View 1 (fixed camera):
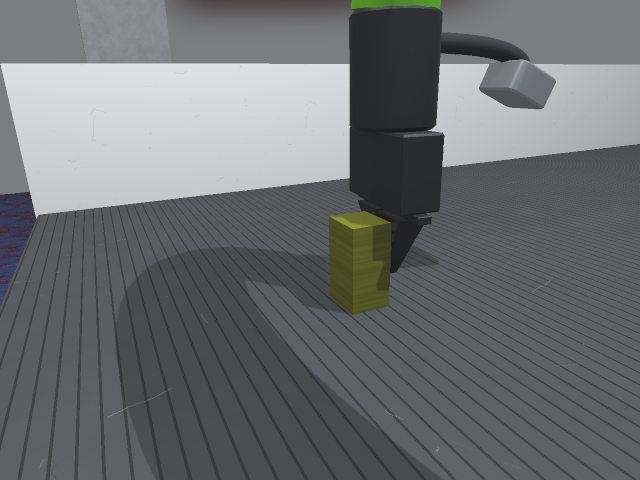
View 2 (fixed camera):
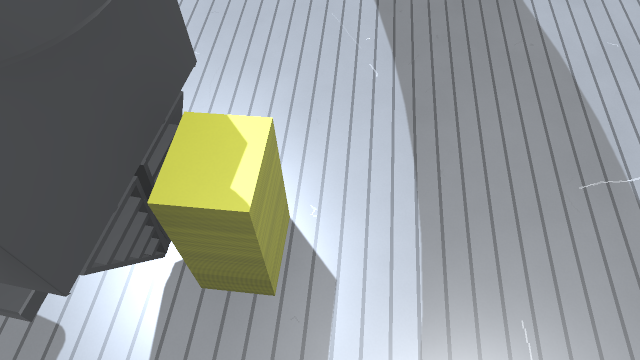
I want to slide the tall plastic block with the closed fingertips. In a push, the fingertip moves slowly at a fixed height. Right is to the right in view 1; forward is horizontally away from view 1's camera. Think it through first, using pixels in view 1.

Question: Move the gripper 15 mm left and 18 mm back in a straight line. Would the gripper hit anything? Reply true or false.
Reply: Path of the gripper's tip: (388, 270) to (372, 279)
Height above the table: 16 mm to 16 mm
After 4 mm, a finger hits the tall plastic block at (390, 223).
Answer: true
